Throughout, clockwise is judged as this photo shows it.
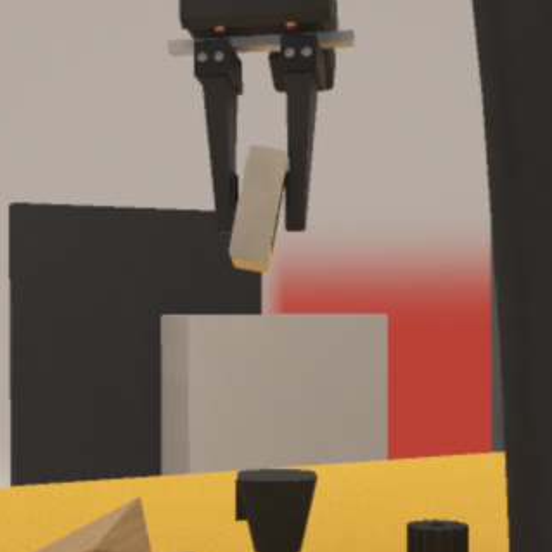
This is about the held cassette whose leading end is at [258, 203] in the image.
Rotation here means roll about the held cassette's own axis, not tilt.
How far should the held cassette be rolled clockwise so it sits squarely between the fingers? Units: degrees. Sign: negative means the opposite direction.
-11
